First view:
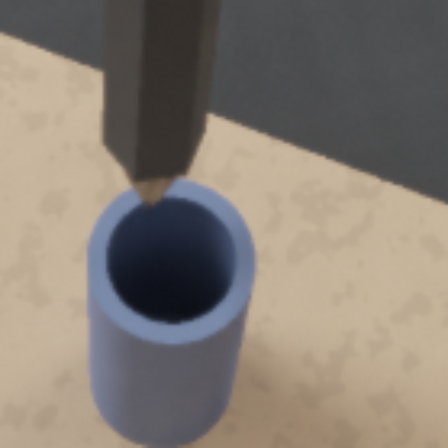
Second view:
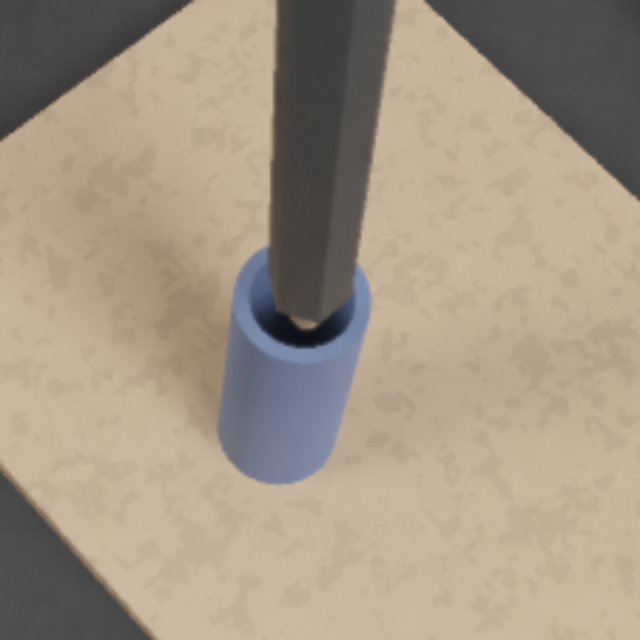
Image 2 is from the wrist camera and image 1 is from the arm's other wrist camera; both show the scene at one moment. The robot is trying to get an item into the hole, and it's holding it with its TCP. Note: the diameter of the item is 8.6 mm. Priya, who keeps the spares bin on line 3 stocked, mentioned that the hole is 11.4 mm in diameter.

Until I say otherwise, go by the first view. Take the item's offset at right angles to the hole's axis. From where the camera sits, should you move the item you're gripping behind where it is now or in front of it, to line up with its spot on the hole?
In front

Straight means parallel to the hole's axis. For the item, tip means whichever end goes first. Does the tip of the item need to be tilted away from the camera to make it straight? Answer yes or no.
yes

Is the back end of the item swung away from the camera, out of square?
Yes

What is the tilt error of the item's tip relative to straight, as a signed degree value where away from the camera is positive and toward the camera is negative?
-6°

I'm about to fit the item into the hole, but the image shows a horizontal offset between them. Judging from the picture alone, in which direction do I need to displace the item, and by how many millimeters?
Right, 2.2 mm.

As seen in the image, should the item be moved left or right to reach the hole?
Right

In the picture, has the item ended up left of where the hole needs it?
Yes
